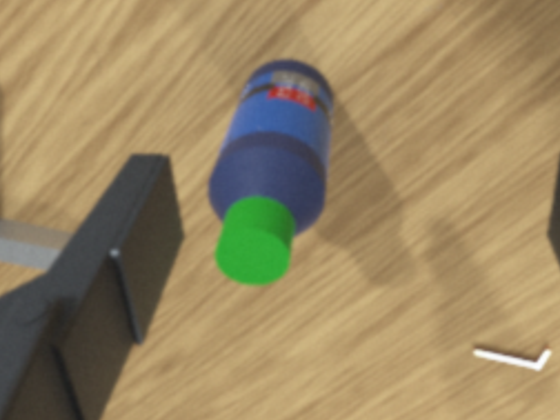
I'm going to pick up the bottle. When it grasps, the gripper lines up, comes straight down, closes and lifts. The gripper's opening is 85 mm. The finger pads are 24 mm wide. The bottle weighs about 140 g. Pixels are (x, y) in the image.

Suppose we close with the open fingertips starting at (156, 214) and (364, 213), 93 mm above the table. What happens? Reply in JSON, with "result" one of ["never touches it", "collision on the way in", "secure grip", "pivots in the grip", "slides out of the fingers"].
{"result": "secure grip"}
